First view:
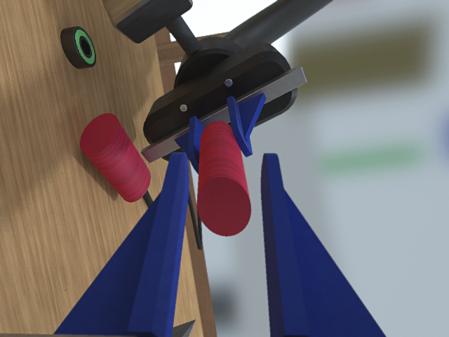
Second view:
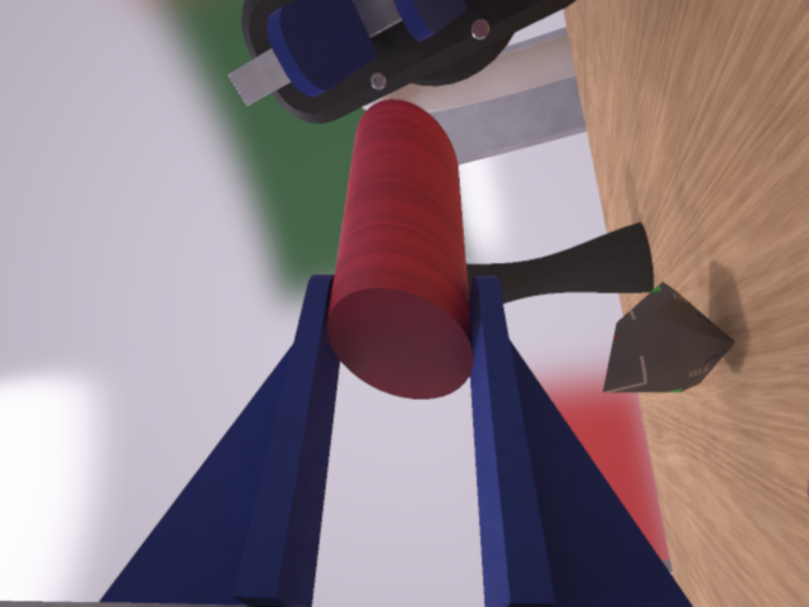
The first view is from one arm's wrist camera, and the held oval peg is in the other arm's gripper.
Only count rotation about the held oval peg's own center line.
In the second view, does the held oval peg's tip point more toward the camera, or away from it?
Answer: away

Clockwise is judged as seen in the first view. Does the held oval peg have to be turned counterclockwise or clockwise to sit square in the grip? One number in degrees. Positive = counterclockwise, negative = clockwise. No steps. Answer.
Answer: 20
